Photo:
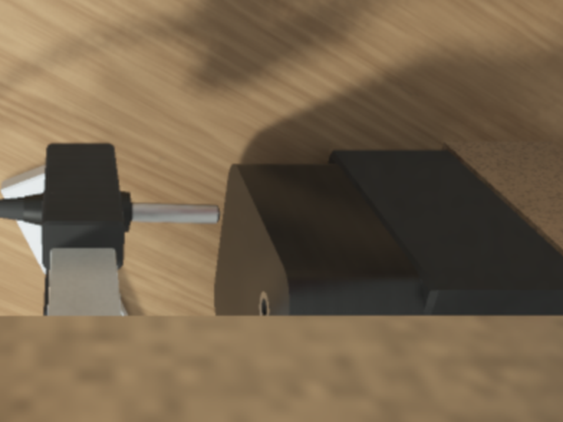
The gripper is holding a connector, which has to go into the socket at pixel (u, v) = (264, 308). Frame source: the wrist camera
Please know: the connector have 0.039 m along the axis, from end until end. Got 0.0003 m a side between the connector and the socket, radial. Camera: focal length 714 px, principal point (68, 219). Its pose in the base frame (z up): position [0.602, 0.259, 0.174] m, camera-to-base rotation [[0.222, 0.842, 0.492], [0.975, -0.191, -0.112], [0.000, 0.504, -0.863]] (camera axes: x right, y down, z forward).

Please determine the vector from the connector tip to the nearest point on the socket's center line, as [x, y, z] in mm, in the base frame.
[22.0, -5.0, 1.3]

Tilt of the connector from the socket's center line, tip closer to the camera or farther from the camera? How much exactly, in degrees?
1.9° farther

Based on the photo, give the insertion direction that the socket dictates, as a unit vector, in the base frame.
[0.22, 0.98, 0.00]

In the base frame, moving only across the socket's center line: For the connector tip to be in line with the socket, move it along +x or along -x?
+x

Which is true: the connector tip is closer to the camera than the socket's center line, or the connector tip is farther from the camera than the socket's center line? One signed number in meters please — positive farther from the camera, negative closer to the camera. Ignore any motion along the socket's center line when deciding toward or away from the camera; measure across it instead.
-0.0115

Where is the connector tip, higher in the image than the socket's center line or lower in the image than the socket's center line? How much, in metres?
0.0195 m higher

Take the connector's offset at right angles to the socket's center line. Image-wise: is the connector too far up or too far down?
Too far up
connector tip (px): (218, 214)
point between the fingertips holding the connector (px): (79, 202)
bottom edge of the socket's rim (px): (264, 319)
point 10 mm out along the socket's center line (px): (217, 308)
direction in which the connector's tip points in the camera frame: [1.00, 0.03, 0.03]
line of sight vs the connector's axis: 76.3°

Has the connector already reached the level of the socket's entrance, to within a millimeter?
no
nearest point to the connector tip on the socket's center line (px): (208, 308)
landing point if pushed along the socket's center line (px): (278, 214)
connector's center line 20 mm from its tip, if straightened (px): (118, 214)
